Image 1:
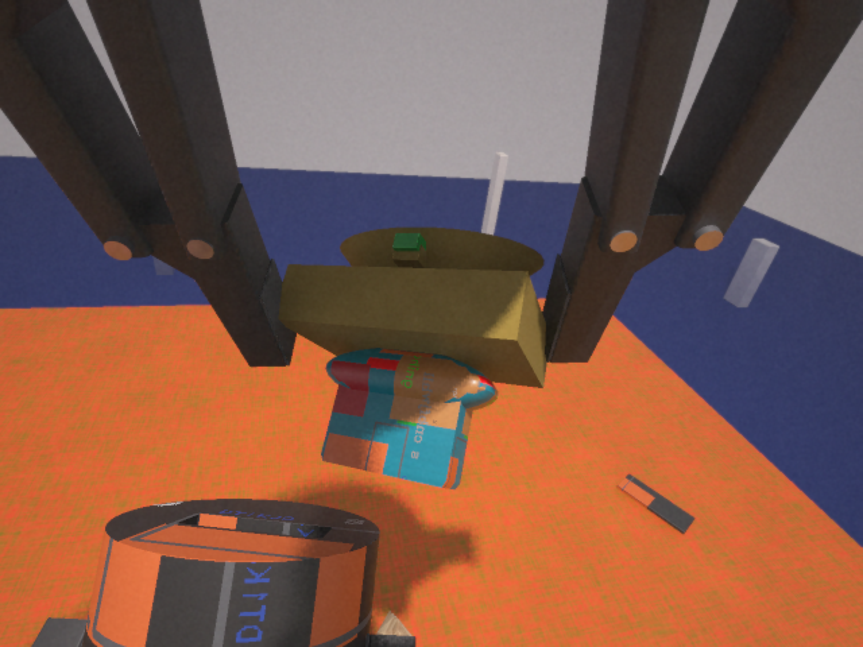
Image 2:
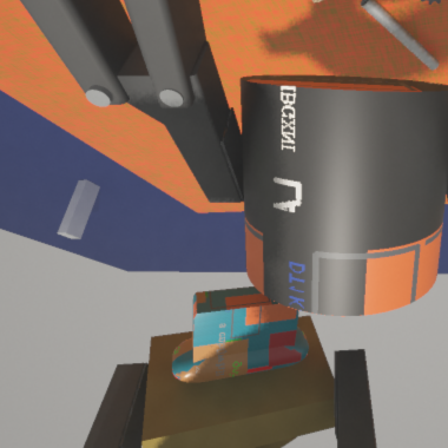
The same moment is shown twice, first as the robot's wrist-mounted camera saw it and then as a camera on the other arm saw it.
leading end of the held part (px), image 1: [387, 475]
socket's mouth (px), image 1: [257, 525]
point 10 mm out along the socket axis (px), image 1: [264, 479]
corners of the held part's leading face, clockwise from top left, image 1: [322, 461], [343, 464], [455, 489], [441, 487]
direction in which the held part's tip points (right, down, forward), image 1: [-0.20, 0.94, -0.27]
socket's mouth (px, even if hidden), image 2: [337, 263]
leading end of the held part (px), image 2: [247, 296]
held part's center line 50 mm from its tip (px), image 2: [239, 409]
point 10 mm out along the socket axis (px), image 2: [336, 292]
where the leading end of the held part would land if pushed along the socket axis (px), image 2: [246, 258]
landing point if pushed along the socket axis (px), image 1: [381, 536]
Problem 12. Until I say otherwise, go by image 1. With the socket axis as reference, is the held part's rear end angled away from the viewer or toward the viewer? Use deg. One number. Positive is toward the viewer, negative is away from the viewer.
-5
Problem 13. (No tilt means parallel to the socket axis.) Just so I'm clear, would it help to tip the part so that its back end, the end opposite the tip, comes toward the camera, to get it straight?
Yes
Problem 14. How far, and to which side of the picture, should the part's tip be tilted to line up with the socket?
7° to the right
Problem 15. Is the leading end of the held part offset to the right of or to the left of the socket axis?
right
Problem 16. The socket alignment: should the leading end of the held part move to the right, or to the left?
left
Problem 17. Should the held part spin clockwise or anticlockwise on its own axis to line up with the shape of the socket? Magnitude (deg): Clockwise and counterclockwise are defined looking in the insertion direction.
anticlockwise, 20°
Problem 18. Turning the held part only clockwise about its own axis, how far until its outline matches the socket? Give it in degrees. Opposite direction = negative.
-20
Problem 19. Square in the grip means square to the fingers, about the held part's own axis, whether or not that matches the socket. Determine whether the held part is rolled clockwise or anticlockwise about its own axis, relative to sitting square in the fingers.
clockwise
